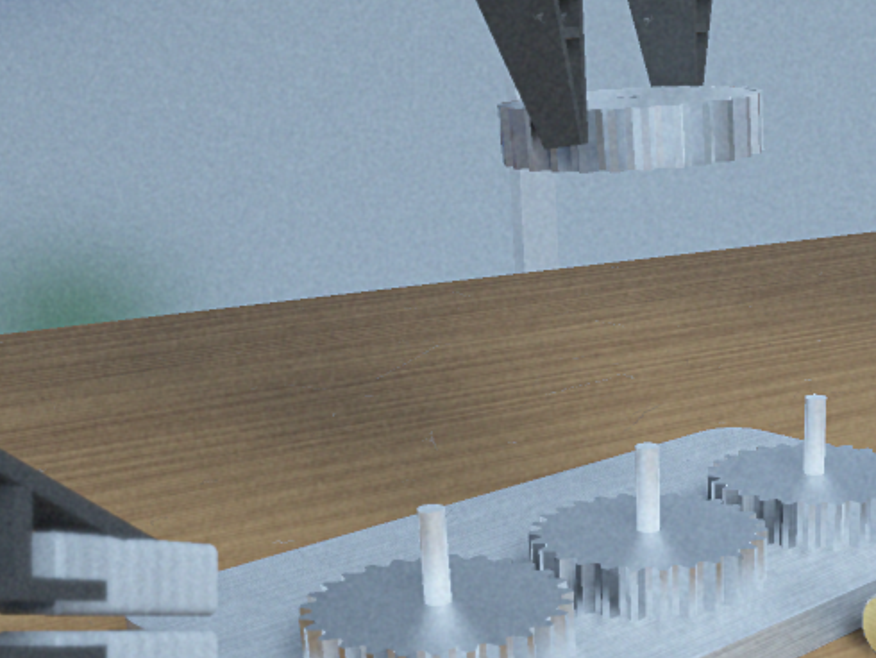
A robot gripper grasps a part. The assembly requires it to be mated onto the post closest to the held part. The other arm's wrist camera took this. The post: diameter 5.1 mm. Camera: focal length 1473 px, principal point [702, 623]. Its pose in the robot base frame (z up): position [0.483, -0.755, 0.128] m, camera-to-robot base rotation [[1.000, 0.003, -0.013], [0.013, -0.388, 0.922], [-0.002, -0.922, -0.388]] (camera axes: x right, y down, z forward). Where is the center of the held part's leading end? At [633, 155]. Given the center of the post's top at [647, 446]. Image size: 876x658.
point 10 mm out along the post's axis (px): [646, 399]
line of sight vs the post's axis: 74 degrees
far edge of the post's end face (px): [646, 442]

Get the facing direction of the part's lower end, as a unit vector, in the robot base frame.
[0.04, 0.02, -1.00]
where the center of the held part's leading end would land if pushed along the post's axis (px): [639, 441]

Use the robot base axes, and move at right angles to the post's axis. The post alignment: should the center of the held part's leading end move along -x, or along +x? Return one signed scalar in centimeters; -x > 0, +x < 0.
-0.19

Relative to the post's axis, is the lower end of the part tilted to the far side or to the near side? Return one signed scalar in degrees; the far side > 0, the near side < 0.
1

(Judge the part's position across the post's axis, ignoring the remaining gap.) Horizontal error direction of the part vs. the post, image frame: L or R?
L

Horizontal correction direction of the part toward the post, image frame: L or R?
R

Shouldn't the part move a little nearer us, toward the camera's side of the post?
Yes
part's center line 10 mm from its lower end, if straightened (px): [632, 102]
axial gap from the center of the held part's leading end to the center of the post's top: 5.87 cm

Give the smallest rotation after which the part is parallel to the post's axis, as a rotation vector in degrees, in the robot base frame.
[-1, 3, 0]
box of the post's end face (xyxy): [635, 442, 658, 449]

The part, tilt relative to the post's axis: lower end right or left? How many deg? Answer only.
right, 3 degrees

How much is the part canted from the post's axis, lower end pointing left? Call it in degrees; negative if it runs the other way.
-3

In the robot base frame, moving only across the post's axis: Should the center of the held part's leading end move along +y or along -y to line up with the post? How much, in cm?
-y, 0.38 cm
